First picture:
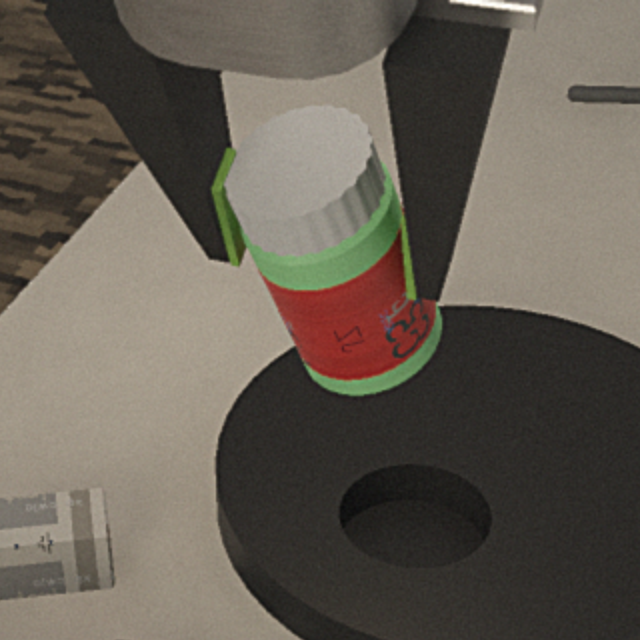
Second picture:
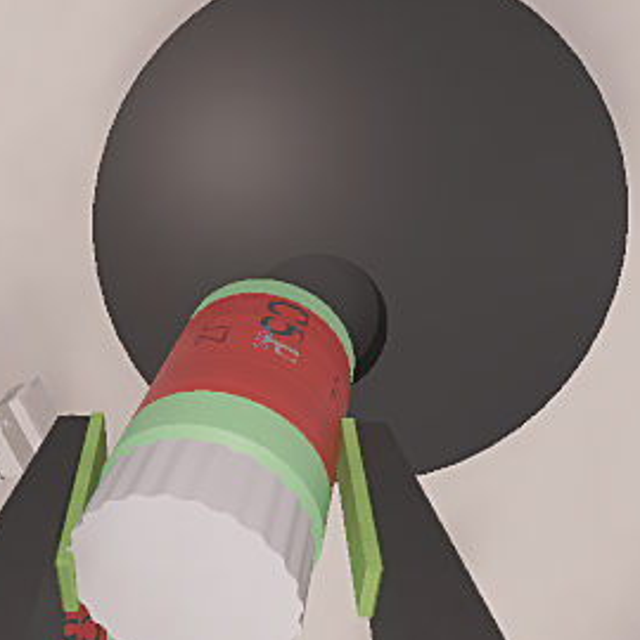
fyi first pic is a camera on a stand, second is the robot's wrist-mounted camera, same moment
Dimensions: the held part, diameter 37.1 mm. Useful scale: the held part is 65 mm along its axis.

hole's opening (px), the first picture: [415, 514]
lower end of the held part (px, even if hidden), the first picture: [373, 341]
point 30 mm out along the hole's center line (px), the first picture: [422, 431]
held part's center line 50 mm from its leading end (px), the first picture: [316, 207]
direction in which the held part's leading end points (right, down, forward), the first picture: [0.34, 0.51, 0.79]
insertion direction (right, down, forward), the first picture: [0.02, 0.70, 0.71]
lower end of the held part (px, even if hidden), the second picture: [269, 350]
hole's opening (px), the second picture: [315, 325]
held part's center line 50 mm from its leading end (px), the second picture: [208, 514]
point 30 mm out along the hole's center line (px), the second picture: [329, 353]
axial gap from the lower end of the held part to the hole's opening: 51 mm
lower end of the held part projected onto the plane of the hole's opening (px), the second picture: [260, 303]
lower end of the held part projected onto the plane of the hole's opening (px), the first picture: [365, 487]
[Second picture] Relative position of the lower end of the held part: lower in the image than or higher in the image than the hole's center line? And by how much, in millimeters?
higher, 7 mm
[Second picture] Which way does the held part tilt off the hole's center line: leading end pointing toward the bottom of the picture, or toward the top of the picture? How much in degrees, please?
up, 17°
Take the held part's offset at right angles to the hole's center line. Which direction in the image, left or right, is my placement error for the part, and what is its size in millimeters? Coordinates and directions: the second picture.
Left, 16 mm
